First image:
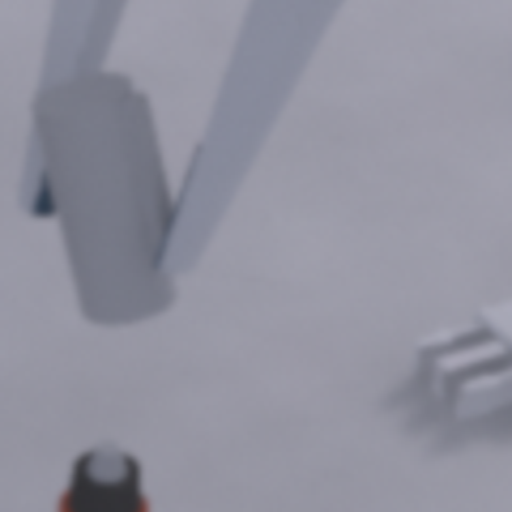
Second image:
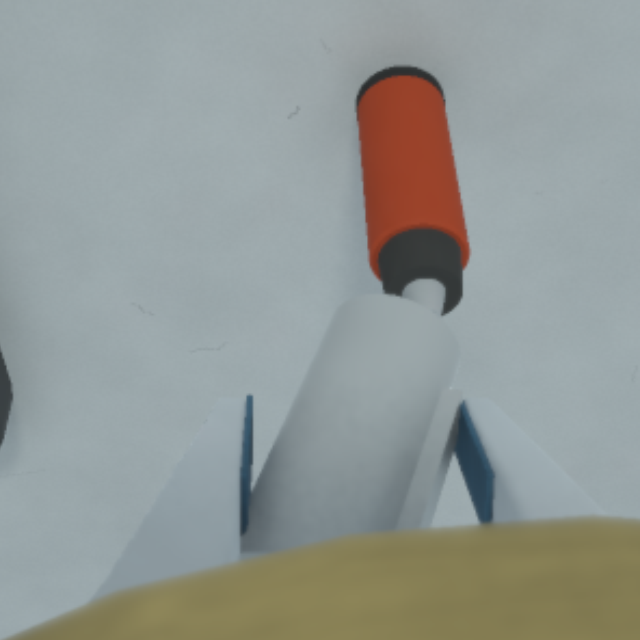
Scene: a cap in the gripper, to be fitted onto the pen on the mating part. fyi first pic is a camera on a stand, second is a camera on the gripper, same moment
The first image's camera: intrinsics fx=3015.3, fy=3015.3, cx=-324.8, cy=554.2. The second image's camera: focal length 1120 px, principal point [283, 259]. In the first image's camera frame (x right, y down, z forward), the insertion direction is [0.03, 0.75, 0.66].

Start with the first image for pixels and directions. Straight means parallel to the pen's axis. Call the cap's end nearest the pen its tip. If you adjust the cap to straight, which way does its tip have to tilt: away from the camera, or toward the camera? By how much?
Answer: Away from the camera, 11 degrees
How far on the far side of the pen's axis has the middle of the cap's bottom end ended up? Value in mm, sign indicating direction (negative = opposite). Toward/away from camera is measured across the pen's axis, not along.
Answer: 17.7
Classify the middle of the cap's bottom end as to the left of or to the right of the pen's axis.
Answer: Right
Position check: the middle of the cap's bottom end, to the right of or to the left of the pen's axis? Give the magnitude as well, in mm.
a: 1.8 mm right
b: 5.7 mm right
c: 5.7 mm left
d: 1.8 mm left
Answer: a
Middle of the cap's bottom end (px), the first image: [130, 303]
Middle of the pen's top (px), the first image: [108, 447]
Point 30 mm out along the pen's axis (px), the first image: [119, 314]
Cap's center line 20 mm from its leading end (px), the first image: [107, 203]
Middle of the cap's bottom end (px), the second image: [394, 343]
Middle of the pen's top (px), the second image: [427, 318]
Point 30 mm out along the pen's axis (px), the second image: [447, 477]
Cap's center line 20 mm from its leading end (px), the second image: [350, 456]
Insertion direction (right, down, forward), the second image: [0.00, -0.69, 0.72]
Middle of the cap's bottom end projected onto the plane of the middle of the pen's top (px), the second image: [384, 243]
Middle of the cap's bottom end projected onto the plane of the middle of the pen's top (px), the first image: [123, 388]
